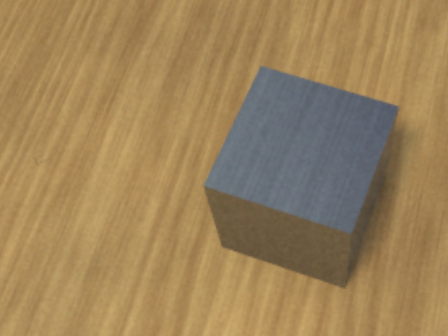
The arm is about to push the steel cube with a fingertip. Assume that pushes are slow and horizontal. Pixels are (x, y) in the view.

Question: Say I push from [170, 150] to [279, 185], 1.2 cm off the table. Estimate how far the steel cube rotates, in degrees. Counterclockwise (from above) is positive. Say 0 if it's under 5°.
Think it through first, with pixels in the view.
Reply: In the view, it goes mostly right.
The center of mass is at [304, 181]. Projected to the push's height, it's at [304, 193].
The push's line passes through the center of mass.
Pushing right, through the center of mass, slides it with almost no turn.
Answer: 0
